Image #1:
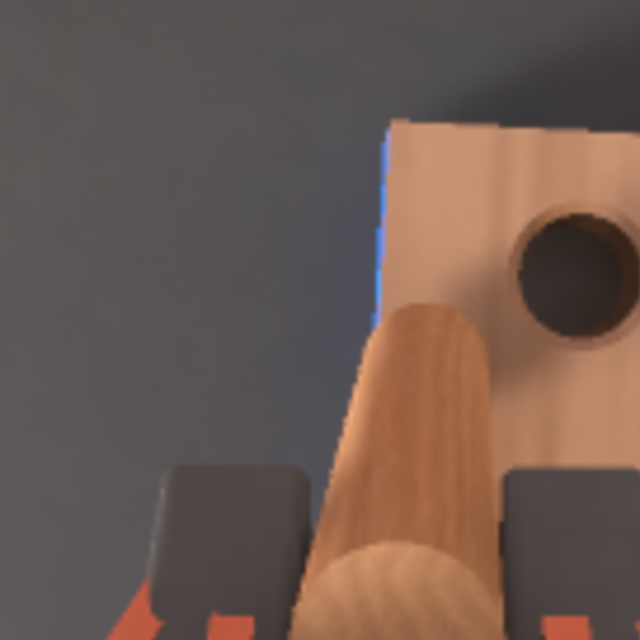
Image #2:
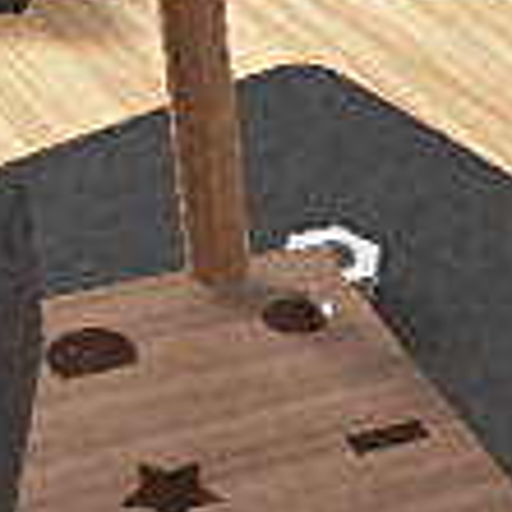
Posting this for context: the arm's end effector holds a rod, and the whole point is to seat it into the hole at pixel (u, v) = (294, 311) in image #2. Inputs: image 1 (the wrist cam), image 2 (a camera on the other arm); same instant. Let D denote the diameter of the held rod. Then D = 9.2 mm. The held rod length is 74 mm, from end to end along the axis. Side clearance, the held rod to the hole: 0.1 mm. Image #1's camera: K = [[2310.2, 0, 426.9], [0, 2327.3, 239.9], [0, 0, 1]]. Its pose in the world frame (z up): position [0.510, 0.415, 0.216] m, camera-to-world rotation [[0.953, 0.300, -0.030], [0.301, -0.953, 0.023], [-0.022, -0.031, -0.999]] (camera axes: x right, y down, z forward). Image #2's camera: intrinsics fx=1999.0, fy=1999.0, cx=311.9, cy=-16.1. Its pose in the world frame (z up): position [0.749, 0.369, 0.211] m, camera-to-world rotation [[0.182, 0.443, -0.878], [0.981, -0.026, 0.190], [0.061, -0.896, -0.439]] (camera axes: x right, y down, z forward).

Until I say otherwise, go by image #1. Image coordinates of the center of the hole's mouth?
(581, 275)
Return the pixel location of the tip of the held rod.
(425, 364)
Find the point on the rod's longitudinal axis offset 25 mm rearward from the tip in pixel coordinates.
(419, 428)
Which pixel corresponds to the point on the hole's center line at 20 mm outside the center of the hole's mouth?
(594, 271)
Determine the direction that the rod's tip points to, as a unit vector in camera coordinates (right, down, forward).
[0.02, -0.11, 0.99]
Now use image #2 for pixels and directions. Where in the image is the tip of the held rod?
(219, 266)
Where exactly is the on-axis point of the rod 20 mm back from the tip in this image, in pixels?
(207, 154)
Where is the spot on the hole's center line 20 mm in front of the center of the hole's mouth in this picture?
(302, 193)
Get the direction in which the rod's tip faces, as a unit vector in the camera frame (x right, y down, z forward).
[0.06, 0.86, 0.50]
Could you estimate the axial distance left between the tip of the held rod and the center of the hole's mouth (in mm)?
2.2
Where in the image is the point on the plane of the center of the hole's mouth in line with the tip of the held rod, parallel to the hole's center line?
(218, 279)
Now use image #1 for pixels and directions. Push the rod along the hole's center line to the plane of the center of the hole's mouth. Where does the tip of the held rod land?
(426, 363)
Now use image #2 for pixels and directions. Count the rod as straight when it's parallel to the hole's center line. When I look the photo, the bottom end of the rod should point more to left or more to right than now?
left
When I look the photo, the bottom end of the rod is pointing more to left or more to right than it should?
right
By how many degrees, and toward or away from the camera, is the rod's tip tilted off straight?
4 degrees, away from the camera.
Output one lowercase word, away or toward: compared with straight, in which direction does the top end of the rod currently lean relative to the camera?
toward
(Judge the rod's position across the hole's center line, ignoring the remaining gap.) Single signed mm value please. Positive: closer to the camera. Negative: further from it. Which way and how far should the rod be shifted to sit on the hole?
7.1
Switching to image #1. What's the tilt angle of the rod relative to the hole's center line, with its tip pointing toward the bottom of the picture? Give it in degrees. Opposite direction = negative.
-8
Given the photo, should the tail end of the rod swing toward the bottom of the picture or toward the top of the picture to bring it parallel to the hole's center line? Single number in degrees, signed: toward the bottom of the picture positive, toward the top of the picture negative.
-8
